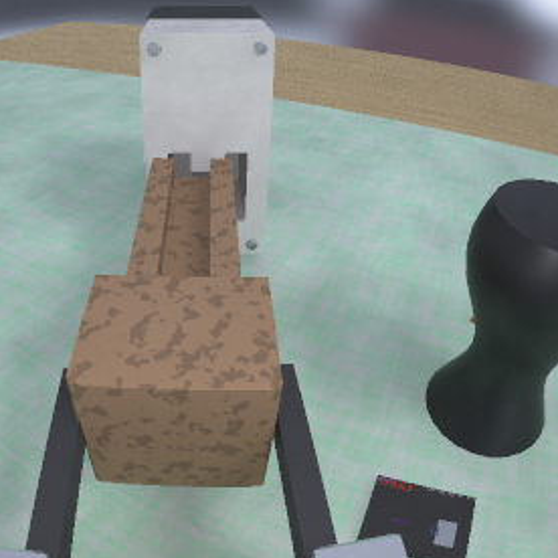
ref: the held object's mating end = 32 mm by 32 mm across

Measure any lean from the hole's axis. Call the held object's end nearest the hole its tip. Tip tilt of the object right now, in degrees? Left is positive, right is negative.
-2°

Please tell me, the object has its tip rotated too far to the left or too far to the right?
Too far to the right.

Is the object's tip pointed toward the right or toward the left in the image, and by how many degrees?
Toward the right, 2°

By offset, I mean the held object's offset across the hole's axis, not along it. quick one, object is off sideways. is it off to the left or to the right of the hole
to the left

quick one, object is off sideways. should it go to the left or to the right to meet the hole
to the right

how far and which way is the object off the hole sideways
6.4 mm left
